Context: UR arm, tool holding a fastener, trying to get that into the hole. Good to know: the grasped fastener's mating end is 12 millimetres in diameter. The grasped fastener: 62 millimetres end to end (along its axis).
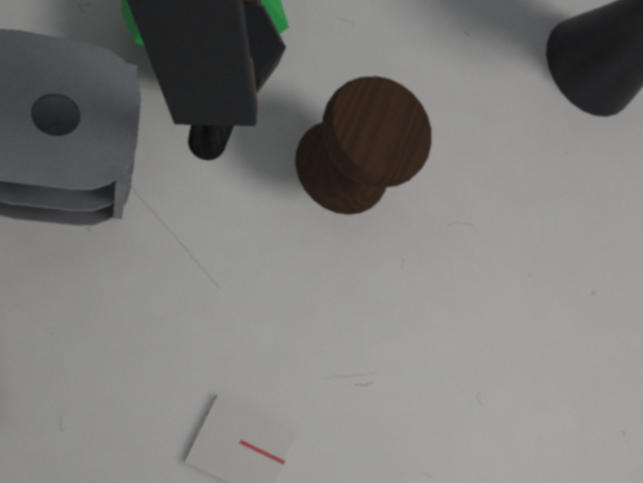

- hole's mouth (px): (56, 114)
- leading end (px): (206, 143)
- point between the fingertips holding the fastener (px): (220, 67)
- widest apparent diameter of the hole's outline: 50 px
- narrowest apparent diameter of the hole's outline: 42 px
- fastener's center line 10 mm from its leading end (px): (210, 130)
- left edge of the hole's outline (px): (31, 110)
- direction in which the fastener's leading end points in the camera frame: [-0.28, 0.19, 0.94]
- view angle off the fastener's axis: 23°
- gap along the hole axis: 0.5 mm
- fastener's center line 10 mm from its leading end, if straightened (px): (212, 129)
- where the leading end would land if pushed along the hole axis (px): (206, 144)

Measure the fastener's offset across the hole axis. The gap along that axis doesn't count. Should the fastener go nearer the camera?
No

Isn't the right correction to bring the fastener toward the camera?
No

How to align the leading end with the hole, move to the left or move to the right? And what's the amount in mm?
left, 43.9 mm

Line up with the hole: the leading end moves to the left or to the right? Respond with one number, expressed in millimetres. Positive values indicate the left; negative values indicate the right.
43.9

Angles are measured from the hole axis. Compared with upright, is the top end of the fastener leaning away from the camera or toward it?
toward

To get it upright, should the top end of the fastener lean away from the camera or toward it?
away

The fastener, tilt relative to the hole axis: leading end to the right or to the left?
right

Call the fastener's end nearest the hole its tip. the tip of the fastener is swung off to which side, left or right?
right
